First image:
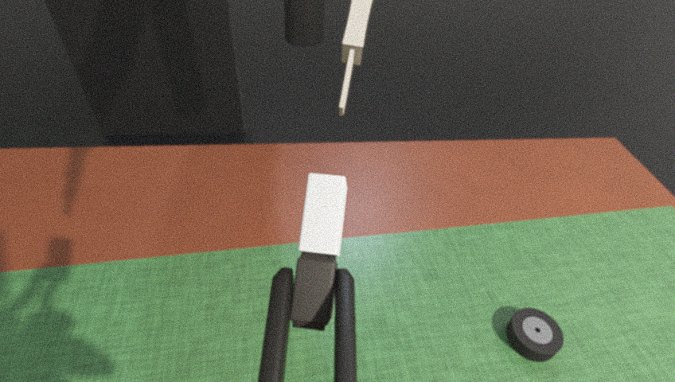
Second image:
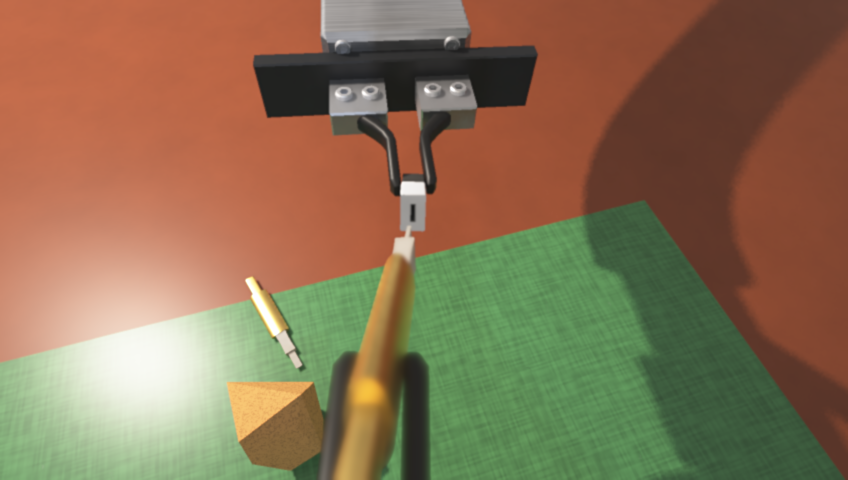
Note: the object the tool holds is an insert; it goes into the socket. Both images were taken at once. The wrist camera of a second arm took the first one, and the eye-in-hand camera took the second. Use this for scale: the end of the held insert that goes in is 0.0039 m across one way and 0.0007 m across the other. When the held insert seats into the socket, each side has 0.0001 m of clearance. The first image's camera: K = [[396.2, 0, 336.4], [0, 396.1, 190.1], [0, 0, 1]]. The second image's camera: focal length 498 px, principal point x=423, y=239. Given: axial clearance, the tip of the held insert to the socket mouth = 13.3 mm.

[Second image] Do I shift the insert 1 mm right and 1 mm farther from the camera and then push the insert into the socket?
Not yet. That move goes the wrong way. Tilt the insert's tail end 4° right, pivoting on its leading end. Turn it 4° clockwise, as seen from its tail end. Shift the insert 1 mm right and 1 mm closer to the camera. Then push it straight in.
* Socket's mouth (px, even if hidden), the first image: x=328, y=181
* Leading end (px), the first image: x=341, y=111
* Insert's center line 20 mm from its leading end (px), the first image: x=359, y=13
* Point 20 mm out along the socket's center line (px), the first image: x=341, y=75
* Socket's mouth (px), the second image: x=412, y=213
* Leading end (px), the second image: x=409, y=234
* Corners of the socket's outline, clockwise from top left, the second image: x=411, y=204, x=415, y=204, x=414, y=221, x=410, y=221
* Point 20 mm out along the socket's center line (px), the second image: x=412, y=241
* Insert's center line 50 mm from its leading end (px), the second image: x=381, y=369
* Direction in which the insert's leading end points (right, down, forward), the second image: [0.04, -0.34, 0.94]
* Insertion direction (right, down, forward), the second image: [-0.02, -0.34, 0.94]
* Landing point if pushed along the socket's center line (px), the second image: x=410, y=215
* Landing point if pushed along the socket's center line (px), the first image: x=332, y=182
